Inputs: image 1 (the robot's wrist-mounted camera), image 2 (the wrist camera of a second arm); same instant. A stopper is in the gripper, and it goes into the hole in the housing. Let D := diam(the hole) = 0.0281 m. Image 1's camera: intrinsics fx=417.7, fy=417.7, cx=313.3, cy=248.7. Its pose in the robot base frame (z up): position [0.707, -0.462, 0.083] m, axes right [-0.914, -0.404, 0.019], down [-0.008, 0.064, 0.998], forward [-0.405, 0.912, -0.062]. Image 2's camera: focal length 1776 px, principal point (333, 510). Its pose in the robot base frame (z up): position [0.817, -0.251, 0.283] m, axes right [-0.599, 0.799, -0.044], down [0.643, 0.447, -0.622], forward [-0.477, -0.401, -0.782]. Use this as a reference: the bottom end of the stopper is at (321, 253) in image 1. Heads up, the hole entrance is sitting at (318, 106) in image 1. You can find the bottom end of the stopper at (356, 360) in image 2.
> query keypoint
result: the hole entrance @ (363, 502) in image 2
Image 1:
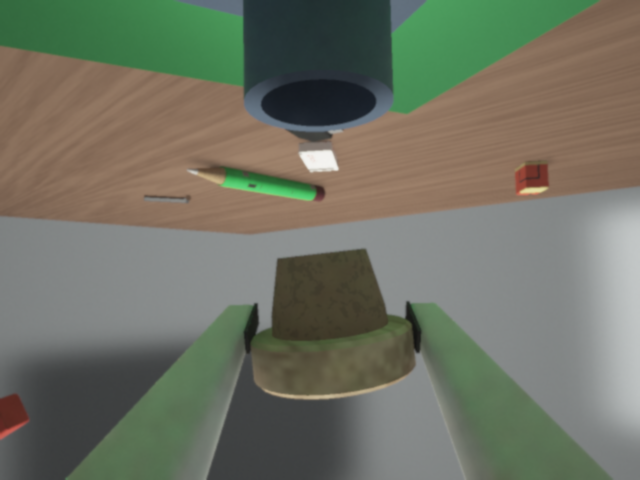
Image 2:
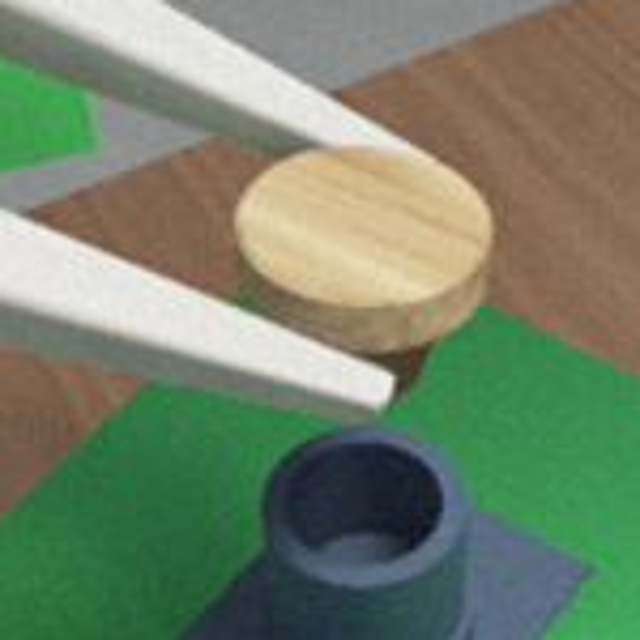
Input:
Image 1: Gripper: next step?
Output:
Tilt the stopper's tail end 5.4 degrees left and 3.1 degrees closer to the camera, pivoting on its leading end. Then push it straight in.
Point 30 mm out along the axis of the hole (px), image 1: (321, 228)
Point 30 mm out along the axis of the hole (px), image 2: (357, 386)
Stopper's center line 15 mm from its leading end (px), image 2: (360, 287)
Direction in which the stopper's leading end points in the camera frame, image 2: [-0.03, 0.68, 0.73]
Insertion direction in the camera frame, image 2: [0.04, 0.62, 0.78]
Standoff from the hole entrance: 36.0 mm
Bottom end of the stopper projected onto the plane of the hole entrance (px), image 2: (363, 502)
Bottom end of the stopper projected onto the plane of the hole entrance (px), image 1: (318, 106)
